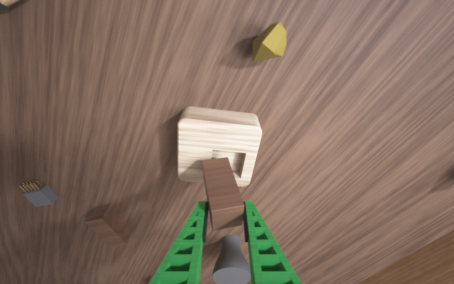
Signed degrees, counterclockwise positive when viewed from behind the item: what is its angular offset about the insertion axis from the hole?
+7

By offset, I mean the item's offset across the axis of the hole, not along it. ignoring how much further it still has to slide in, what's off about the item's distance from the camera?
it's too far

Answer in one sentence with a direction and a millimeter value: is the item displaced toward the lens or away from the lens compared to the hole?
It is displaced 2 mm away from the lens.

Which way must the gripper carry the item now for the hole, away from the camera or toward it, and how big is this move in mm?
Toward the camera, 2 mm.

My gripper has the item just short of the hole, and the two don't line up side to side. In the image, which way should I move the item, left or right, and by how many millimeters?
Right, 9 mm

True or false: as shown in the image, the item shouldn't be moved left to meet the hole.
True

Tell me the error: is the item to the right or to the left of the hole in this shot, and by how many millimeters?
To the left, 9 millimeters

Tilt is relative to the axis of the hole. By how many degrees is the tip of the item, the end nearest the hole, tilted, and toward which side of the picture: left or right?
12° to the left
